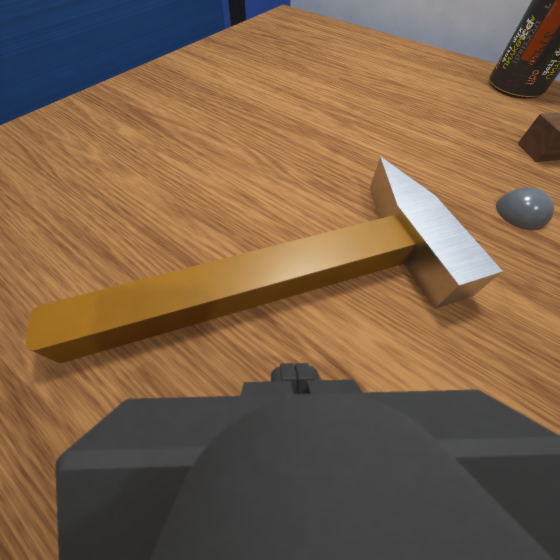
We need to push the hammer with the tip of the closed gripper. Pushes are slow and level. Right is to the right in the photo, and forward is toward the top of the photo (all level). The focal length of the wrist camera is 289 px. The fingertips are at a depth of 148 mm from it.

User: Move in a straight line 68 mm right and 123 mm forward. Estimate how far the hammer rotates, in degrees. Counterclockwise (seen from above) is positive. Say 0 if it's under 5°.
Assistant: -38

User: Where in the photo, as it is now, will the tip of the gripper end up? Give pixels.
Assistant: [381, 215]

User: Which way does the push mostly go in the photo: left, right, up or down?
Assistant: up

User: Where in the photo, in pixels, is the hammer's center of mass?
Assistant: [404, 240]

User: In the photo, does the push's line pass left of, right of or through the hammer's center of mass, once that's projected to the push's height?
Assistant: Left of it
